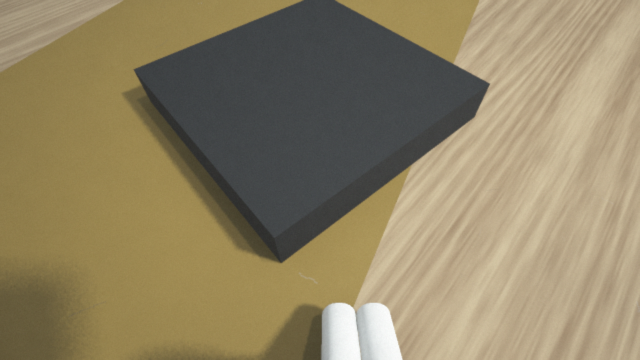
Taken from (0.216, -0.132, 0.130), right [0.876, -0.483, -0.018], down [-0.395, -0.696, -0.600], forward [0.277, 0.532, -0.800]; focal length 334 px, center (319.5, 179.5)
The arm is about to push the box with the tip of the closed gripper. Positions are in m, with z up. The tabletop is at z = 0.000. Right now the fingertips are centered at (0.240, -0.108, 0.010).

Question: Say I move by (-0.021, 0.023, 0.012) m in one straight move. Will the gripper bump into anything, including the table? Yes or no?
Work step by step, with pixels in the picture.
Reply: Path of the gripper's tip: (355, 313) to (267, 272)
Height above the table: 0.010 m to 0.022 m
Nothing is in the way.
Answer: No
